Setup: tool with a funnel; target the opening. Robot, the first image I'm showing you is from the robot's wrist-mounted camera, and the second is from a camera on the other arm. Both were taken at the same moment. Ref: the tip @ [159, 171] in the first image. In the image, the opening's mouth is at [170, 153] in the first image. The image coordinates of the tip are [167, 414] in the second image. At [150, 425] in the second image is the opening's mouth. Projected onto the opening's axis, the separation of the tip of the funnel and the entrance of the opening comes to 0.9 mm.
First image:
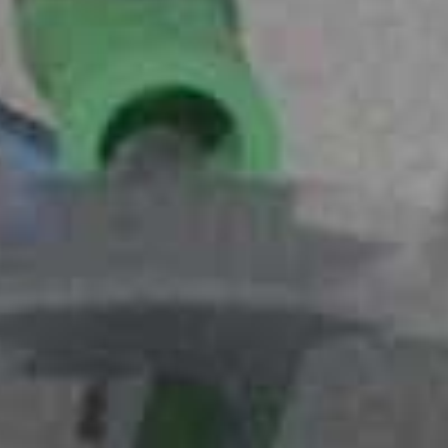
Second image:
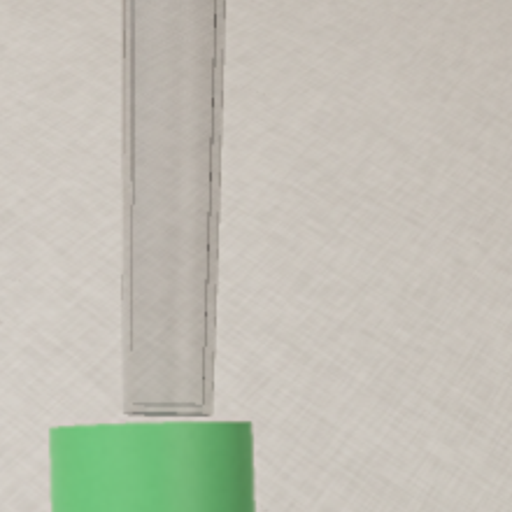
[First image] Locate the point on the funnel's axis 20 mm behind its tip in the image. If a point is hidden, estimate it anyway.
[158, 274]
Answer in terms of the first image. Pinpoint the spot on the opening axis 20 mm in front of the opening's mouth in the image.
[202, 250]
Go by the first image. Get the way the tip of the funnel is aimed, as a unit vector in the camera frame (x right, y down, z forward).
[-0.01, -0.37, 0.93]
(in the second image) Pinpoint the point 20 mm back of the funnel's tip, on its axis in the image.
[171, 177]
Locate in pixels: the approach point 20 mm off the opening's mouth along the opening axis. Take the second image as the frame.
[144, 194]
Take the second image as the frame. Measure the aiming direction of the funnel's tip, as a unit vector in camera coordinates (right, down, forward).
[-0.02, 1.00, -0.06]
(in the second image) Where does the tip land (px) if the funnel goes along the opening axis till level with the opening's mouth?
[168, 425]
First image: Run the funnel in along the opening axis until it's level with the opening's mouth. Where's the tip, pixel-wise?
[157, 167]
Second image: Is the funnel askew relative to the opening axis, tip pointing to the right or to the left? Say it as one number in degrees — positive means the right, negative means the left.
-3
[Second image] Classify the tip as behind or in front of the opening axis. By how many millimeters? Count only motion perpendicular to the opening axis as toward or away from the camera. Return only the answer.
0 mm
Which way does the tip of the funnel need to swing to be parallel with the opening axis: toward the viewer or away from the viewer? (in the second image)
toward
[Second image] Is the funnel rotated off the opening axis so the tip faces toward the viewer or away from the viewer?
away
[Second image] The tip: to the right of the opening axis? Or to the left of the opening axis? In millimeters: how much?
1 mm right
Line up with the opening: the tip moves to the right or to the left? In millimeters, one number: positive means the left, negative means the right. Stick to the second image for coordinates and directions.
1
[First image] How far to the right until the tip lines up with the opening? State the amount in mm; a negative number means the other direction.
1
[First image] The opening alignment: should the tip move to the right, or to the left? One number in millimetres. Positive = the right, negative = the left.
1
